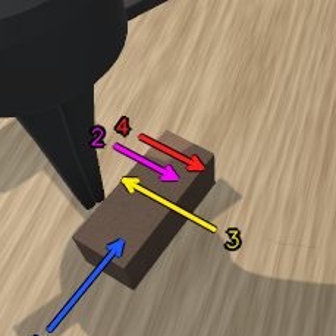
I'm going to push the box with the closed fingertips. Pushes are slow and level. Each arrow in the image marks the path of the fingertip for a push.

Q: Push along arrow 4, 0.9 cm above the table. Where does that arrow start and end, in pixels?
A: From [141, 136] to [201, 168]

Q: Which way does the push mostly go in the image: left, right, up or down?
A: right

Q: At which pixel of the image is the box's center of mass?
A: [150, 207]

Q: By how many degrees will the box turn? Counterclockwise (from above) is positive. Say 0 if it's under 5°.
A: -32
